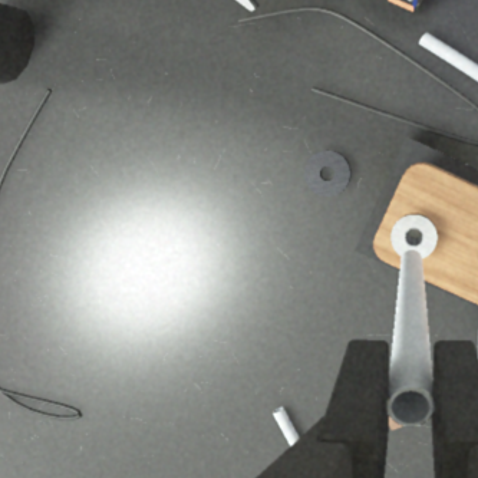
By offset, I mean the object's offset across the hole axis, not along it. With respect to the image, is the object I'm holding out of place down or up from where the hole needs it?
up

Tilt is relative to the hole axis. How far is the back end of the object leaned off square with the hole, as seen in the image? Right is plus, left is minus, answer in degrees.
2°

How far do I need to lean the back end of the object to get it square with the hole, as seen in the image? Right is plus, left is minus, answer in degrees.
-2°

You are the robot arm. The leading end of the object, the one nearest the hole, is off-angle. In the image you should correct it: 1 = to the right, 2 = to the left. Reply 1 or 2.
1
